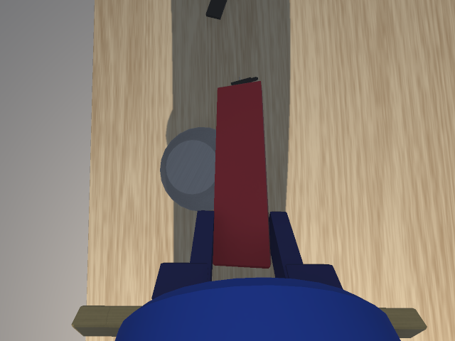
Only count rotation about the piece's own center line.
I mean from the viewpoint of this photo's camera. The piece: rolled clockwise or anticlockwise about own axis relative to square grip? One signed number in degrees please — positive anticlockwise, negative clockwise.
15

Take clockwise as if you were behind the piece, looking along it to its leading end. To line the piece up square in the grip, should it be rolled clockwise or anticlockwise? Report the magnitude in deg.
15 deg clockwise
